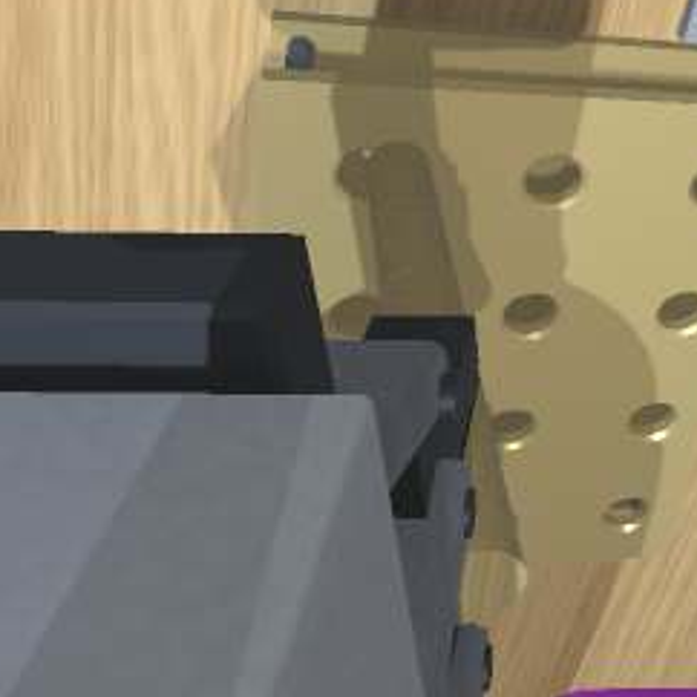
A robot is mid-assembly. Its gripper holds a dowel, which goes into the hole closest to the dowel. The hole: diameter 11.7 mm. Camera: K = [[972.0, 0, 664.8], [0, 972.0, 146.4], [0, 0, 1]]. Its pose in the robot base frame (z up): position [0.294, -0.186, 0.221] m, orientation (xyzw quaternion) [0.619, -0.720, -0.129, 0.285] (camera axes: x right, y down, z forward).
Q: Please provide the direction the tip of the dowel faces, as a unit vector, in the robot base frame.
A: [-0.05, 0.07, -1.00]
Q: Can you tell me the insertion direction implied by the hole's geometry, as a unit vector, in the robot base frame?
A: [0.00, 0.00, -1.00]
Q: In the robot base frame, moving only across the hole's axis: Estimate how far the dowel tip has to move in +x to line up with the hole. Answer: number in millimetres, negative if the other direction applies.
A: -9
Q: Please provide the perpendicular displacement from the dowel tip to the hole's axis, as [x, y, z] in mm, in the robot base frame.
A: [-9.2, 7.0, 0.0]
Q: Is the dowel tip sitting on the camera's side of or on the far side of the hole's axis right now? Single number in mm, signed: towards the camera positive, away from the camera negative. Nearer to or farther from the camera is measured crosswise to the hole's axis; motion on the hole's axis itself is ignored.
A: 10
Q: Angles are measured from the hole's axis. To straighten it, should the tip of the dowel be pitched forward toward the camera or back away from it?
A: The tip should be pitched forward toward the camera.
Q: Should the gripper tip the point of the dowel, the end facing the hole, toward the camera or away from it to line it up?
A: Toward the camera
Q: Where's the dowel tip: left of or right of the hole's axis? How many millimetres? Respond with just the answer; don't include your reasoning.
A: right, 5 mm
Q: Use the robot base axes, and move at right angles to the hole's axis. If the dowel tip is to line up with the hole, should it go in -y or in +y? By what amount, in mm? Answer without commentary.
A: +y, 7 mm
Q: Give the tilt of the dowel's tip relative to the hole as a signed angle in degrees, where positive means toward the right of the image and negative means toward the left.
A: -3°
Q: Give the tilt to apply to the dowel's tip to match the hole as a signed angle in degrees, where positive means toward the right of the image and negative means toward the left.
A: +3°
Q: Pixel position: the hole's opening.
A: (369,178)
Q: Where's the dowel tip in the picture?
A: (397,168)
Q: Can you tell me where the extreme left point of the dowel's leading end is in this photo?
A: (364,171)
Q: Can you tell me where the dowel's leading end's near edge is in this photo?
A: (397,141)
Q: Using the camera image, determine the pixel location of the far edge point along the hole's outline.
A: (370,203)
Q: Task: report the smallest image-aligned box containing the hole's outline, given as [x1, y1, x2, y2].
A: [337, 152, 401, 203]
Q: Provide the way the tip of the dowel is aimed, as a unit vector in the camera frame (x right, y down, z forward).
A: [-0.31, -0.49, 0.82]
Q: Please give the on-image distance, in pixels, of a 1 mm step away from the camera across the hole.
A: 4.4
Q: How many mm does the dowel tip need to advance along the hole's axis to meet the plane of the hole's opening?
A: 13 mm
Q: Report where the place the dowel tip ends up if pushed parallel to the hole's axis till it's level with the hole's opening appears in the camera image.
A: (395,131)
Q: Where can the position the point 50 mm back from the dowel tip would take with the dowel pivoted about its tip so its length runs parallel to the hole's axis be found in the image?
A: (409,377)
